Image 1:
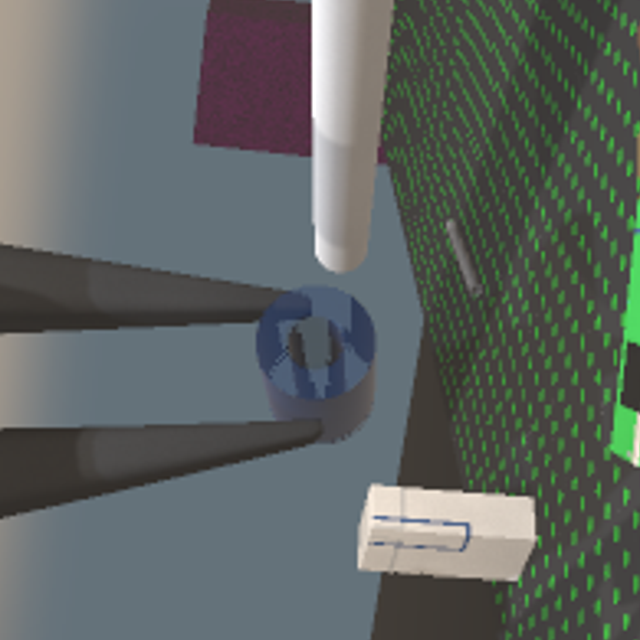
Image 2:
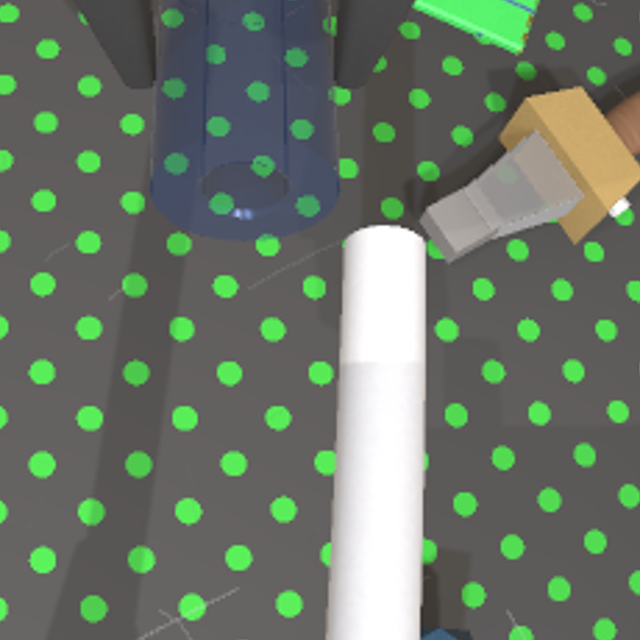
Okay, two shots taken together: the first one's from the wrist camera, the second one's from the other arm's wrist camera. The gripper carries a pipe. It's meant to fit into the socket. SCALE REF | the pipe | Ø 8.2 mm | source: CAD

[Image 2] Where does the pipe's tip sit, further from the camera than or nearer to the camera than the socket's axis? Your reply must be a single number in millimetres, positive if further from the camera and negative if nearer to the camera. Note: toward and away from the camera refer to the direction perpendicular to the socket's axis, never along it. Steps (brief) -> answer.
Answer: Image 2: tip at (385,247), socket at (244,191)
Image 1: tip at (341,247), socket at (315,341)
Let g be the gap along the axis, d the offset away from image 2's camera, and s the offset to the right in image 2
s ≈ 13.7 mm
In image 2 it looks 5.5 mm out along the axis: 0.83 g + 0.56 d - 0.04 s = 5.5
In image 1 it looks 5.5 mm across the axis (right is positive): 1.0 d - 0.04 s = 5.5
Solving: g = 3.2 mm, d = 6.0 mm
Final answer: +6.0
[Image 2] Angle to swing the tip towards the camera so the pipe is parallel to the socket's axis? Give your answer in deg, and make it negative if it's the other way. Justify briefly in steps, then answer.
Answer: Tip at (385,247)
30 mm back along its center line: (377,536)
If it were straight, that would be at (401,534)
The difference has a component of 1.7 px further from the camera
At about 3.45 px/mm, that's 1.7 / 3.45 = 0.5 mm
Its tail end leans asin(0.5 / 30) = 1° that way, so its tip points nearer to the camera
Final answer: -1
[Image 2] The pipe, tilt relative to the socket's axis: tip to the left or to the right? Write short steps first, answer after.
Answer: Tip at (385,247)
30 mm back along its center line: (377,536)
If it were straight, that would be at (401,534)
The difference has a component of 24.7 px to the left
At about 11.13 px/mm, that's 24.7 / 11.13 = 2.2 mm
Its tail end leans asin(2.2 / 30) = 4° that way, so its tip points to the right
Final answer: Right
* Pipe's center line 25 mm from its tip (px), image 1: (343,196)
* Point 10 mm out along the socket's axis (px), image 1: (313,322)
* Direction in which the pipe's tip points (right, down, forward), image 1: [-0.04, 0.32, 0.95]
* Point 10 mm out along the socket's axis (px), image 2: (244,280)
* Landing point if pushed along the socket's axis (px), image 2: (383,220)
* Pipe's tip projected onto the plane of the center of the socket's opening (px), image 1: (341,254)
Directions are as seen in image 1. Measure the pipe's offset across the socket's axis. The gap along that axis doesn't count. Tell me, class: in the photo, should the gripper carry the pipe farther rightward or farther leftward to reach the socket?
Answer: It should carry it farther leftward.
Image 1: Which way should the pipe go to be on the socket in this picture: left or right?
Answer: left
